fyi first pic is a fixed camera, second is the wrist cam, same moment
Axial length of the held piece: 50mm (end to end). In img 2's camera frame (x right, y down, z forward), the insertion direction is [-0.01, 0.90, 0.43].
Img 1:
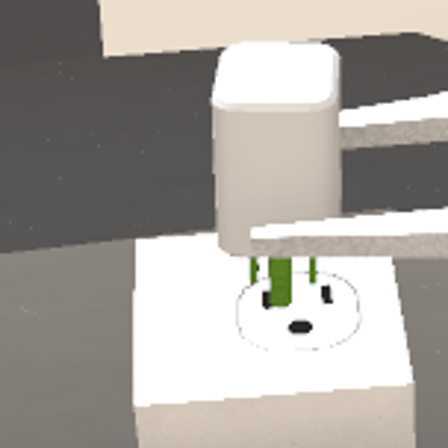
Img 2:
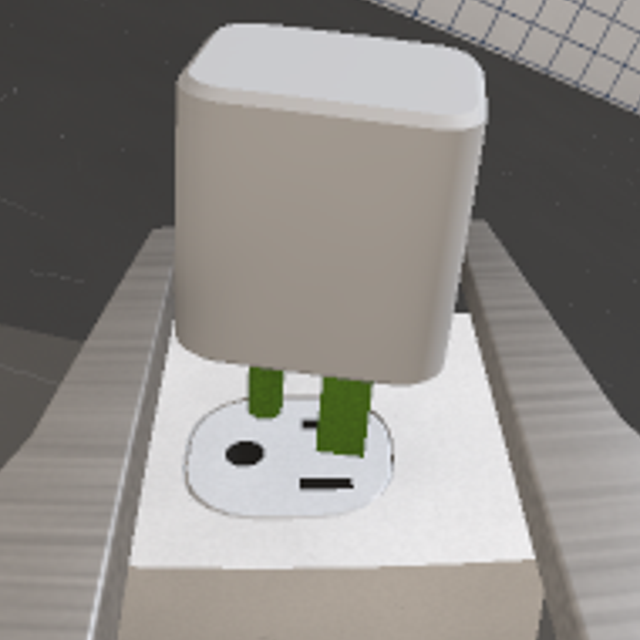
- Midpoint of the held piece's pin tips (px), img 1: [282, 290]
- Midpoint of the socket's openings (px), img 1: [298, 310]
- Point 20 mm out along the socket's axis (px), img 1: [293, 232]
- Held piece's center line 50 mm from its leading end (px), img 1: [276, 74]
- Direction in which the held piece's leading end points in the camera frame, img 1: [0.01, 0.89, 0.45]
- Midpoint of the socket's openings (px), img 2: [288, 453]
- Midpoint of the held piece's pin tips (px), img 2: [307, 417]
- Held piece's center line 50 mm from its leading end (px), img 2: [338, 67]
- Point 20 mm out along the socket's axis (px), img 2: [280, 330]
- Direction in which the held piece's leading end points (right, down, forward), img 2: [-0.12, 0.88, 0.46]
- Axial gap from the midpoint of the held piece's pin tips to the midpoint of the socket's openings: 3.9 mm
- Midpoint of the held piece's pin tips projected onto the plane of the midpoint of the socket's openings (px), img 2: [308, 438]
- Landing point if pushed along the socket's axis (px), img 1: [283, 304]
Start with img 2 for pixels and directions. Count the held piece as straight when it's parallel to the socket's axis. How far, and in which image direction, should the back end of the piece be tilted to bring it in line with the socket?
6° to the left
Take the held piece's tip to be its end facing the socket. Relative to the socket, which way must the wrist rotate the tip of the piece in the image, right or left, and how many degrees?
Right, 6 degrees
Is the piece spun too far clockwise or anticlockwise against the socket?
clockwise
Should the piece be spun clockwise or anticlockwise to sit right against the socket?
anticlockwise
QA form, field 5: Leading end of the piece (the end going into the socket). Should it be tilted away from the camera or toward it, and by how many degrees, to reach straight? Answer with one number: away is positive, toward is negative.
-2°
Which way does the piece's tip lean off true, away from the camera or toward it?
Away
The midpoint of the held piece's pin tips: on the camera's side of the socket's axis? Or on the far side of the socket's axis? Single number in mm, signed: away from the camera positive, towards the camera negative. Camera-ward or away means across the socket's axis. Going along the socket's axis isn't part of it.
2.9
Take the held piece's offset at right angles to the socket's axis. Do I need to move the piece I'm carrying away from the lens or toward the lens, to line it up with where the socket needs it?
I need to move it toward the lens.
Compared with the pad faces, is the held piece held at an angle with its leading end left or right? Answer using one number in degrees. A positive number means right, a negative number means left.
-6
